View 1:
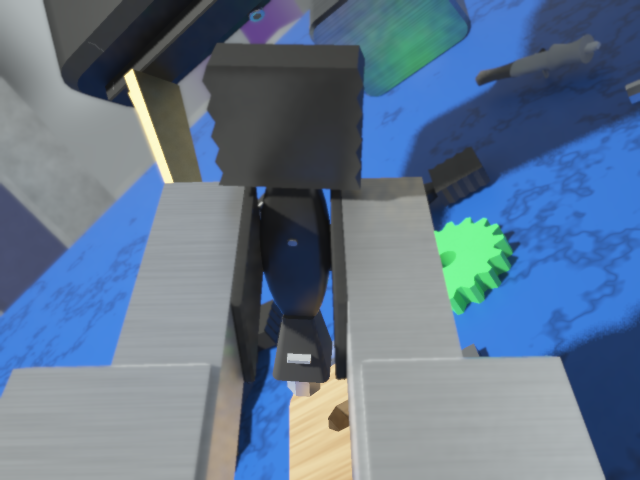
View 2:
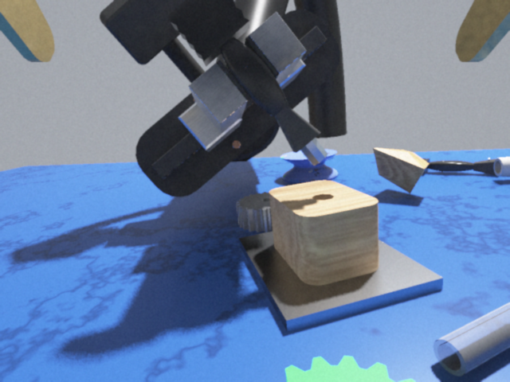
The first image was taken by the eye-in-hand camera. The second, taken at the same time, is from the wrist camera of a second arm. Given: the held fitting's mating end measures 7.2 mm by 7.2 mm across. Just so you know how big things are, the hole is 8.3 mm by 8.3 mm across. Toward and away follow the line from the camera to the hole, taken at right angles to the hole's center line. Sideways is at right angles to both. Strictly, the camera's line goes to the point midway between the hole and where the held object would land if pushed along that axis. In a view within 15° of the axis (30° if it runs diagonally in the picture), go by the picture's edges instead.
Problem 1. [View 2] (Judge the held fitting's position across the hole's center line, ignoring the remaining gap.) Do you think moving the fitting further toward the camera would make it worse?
No
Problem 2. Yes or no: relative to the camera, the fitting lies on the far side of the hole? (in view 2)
Yes
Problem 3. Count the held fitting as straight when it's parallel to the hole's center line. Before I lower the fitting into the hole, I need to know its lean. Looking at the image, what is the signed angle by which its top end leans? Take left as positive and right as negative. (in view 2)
34.3°
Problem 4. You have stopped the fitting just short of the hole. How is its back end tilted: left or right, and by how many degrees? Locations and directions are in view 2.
Left, 34.3°
